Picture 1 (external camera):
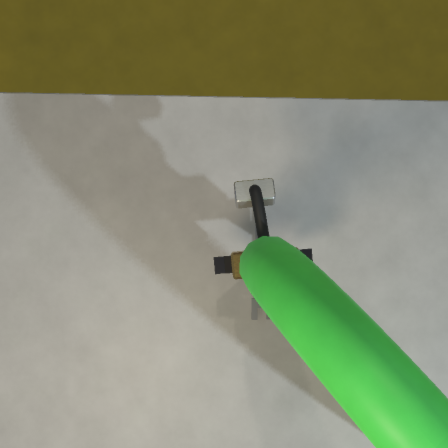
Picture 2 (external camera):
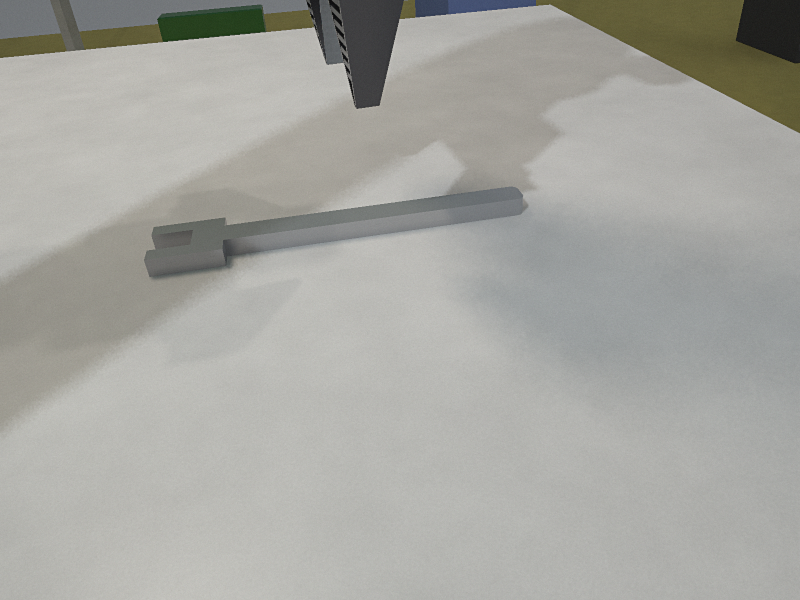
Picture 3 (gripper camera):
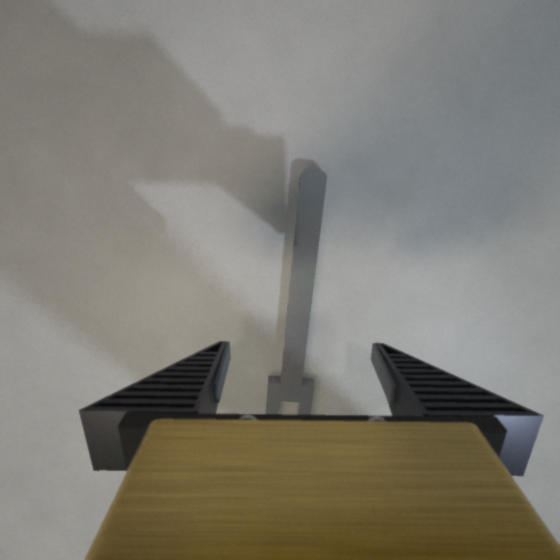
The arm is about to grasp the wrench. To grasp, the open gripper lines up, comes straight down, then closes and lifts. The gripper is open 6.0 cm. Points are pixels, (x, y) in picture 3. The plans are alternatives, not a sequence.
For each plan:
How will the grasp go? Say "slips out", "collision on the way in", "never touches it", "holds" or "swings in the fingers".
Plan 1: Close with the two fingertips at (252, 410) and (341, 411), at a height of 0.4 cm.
holds
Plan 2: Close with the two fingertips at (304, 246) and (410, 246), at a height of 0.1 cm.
collision on the way in
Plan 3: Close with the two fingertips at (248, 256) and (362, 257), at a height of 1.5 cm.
never touches it
